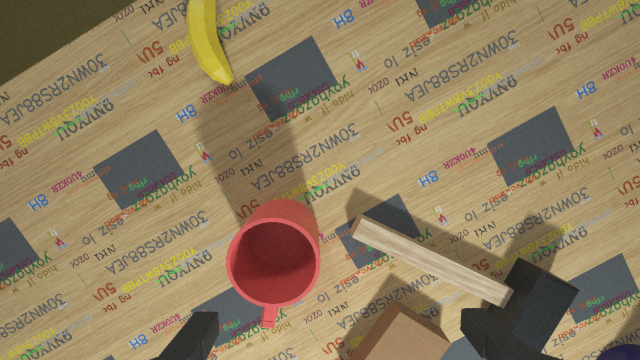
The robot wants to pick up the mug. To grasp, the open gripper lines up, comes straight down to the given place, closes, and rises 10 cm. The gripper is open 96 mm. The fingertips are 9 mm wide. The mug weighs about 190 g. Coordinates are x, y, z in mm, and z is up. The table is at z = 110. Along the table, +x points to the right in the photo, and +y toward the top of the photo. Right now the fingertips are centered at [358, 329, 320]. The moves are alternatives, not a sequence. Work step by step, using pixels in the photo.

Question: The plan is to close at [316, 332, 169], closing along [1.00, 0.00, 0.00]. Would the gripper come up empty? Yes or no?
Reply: Open fingertips: [221, 218] and [332, 217]
Their height above the table: 59 mm
Way in: clear.
The fingers overlap it by 20 mm from their tips.
They meet a corner or a slope.
That's too steep for friction to hold.
Answer: Yes

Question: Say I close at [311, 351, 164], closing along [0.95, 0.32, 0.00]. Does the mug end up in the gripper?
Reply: Open fingertips: [220, 211] and [324, 177]
Their height above the table: 54 mm
Way in: clear.
Between the pads: nothing. They close 8 mm to the side of it.
Answer: No

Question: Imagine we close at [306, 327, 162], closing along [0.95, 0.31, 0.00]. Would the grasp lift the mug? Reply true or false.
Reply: Open fingertips: [217, 236] and [319, 204]
Their height above the table: 52 mm
Way in: clear.
The fingers overlap it by 28 mm from their tips.
They meet a corner or a slope.
That's too steep for friction to hold.
Answer: false

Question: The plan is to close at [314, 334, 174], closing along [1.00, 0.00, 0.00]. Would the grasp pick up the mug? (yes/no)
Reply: Open fingertips: [217, 216] and [330, 215]
Their height above the table: 64 mm
Way in: clear.
The fingers overlap it by 16 mm from their tips.
They only catch its edge, so the first finger pushes it aside.
Answer: no

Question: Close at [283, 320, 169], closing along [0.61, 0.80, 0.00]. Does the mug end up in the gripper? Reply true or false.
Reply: Open fingertips: [208, 272] and [272, 186]
Their height above the table: 59 mm
Way in: clear.
The fingers overlap it by 21 mm from their tips.
They only catch its edge, so the first finger pushes it aside.
Answer: false

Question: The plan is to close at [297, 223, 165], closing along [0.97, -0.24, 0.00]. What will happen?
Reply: Open fingertips: [208, 319] and [310, 341]
Their height above the table: 55 mm
Way in: clear.
Between the pads: nothing. They close 6 mm to the side of it.
Answer: The fingers miss it, and close on air.
